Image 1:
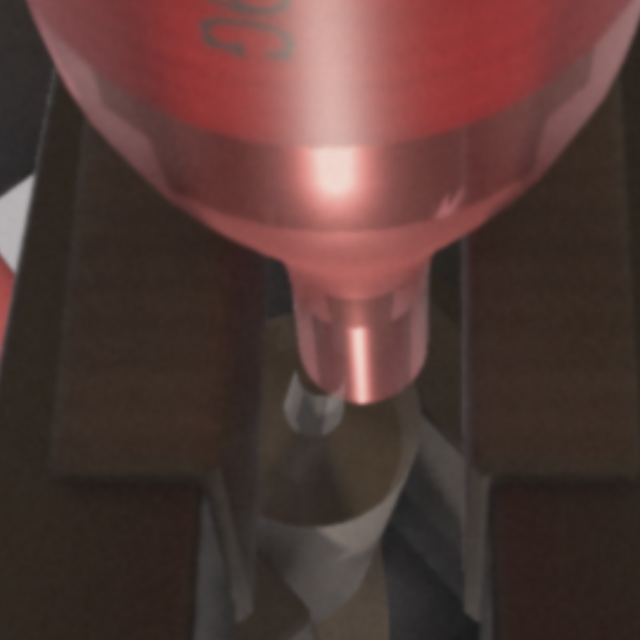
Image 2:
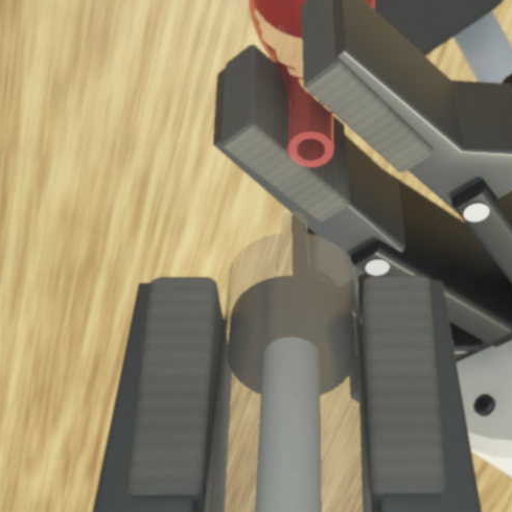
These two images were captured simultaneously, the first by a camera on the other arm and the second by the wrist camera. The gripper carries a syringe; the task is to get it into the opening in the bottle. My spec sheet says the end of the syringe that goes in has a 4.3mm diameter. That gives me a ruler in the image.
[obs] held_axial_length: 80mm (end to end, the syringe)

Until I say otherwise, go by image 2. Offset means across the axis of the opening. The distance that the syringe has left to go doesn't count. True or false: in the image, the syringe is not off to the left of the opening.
False
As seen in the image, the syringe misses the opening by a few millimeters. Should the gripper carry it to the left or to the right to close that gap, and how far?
To the right, 2.3 mm
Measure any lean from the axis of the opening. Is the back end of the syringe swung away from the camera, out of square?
No
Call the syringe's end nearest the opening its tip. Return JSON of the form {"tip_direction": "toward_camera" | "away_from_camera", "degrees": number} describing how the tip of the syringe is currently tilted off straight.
{"tip_direction": "away_from_camera", "degrees": 8}
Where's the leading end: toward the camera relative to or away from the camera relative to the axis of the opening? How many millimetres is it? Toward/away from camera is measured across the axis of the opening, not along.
7.8 mm toward
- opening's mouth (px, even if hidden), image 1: [363, 341]
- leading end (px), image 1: [321, 372]
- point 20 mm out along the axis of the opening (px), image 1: [369, 453]
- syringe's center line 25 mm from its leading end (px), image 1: [304, 452]
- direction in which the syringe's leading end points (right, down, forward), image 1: [0.10, -0.39, -0.91]
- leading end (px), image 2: [294, 221]
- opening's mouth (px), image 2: [310, 149]
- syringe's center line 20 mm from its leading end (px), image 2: [292, 320]
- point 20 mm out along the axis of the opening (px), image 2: [310, 239]
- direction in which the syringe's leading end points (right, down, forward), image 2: [-0.01, -0.68, 0.74]
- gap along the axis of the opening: 24.3 mm
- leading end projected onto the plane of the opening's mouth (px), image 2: [296, 110]
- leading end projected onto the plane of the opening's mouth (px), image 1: [305, 225]
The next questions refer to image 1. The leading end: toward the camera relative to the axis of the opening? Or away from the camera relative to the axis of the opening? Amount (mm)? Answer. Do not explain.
7.7 mm away
